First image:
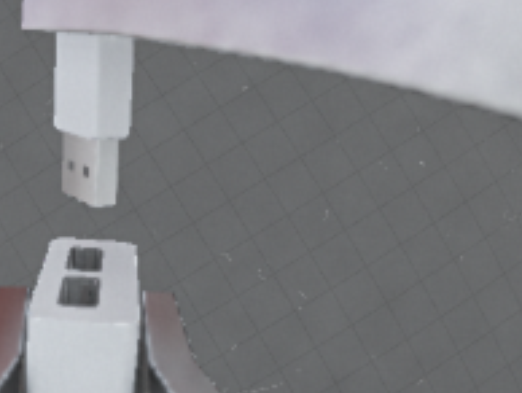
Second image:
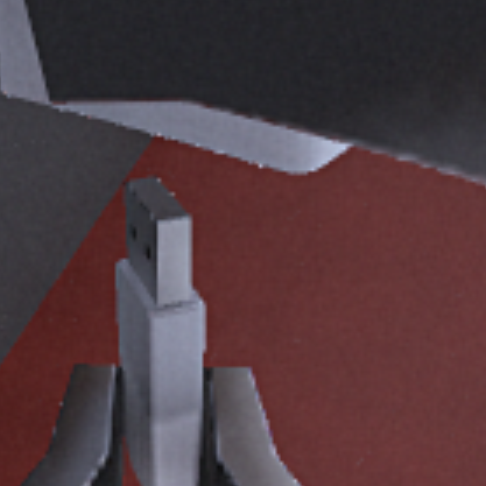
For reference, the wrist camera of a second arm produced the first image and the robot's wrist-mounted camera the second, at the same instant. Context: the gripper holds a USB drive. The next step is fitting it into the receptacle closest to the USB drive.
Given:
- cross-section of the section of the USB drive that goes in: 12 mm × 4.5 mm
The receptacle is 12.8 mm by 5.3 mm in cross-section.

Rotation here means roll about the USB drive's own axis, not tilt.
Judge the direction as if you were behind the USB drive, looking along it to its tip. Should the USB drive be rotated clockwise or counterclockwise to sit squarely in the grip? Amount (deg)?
Counterclockwise, 20.5 degrees
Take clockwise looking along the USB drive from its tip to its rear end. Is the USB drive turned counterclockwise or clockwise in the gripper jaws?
Counterclockwise
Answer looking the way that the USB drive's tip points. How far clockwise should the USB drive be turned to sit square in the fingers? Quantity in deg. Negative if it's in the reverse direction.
-20.5
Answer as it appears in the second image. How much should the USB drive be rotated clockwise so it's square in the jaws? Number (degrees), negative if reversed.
20.5
